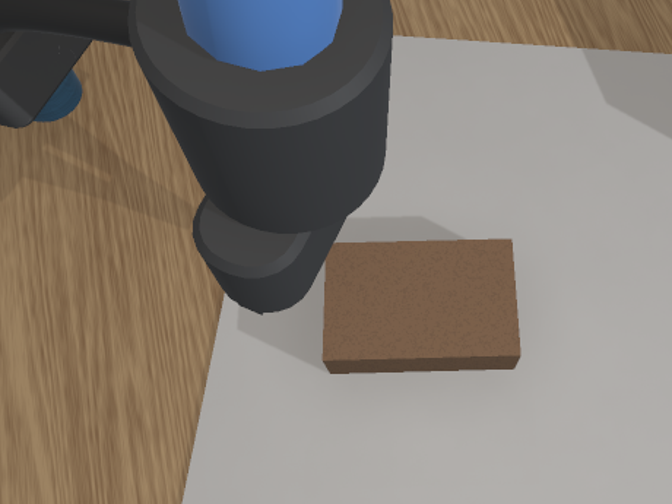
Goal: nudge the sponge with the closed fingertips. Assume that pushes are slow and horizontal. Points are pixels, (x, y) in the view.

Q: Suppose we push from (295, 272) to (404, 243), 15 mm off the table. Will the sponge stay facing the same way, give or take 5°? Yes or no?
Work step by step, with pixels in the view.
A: In the view, it goes mostly right.
The center of mass is at (420, 306).
The push's line passes above the center of mass.
Pushing right, above the center of mass, turns it clockwise.
Answer: No
